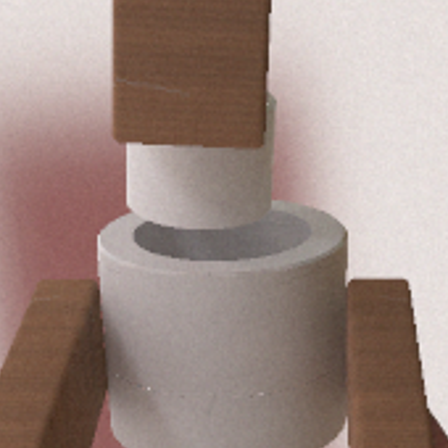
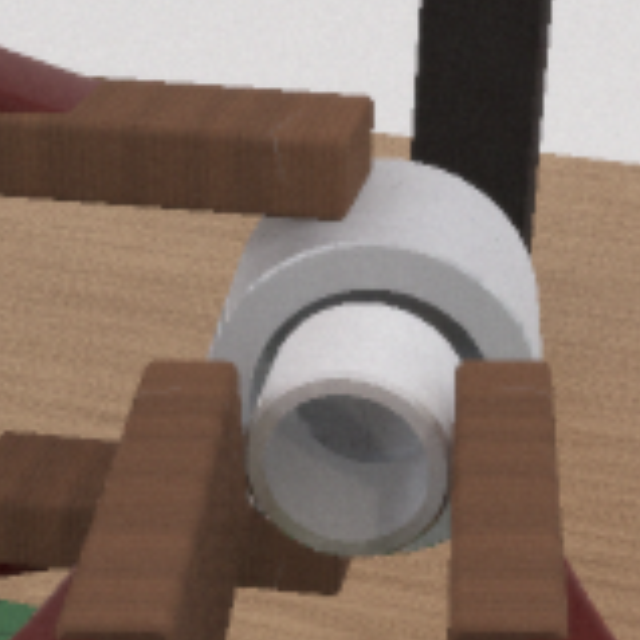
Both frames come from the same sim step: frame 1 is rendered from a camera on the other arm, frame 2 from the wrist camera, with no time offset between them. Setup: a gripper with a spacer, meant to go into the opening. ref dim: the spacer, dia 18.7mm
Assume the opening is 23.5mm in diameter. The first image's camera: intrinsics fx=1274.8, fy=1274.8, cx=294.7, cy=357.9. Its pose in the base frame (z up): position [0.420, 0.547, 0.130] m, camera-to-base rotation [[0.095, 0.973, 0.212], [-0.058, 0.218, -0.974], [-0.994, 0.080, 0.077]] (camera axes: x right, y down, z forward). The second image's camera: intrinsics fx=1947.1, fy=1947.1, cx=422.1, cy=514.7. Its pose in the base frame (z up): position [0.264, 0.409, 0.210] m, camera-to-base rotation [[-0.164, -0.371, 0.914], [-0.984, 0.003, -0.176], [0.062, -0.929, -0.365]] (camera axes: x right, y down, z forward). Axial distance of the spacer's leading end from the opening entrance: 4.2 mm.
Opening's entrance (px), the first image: (222, 231)
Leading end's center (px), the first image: (199, 201)
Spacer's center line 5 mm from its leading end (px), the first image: (200, 165)
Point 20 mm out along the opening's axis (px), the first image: (216, 78)
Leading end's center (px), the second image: (369, 395)
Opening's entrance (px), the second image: (372, 405)
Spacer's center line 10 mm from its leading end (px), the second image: (353, 446)
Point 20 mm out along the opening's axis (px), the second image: (360, 497)
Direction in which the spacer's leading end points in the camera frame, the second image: [0.12, -0.50, 0.86]
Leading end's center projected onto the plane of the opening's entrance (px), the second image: (371, 377)
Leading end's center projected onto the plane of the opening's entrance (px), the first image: (200, 232)
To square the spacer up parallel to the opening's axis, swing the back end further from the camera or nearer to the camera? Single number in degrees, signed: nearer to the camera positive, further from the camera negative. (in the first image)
-5
